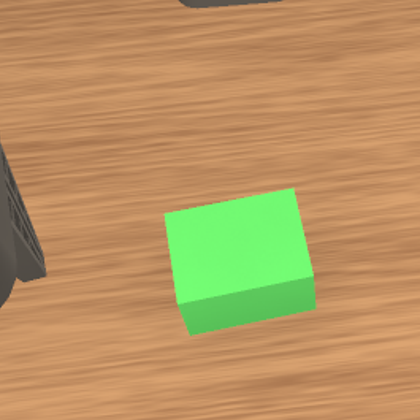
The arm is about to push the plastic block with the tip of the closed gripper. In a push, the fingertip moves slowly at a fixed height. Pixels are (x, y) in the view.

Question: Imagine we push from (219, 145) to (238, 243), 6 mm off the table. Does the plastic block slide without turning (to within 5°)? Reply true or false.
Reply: true
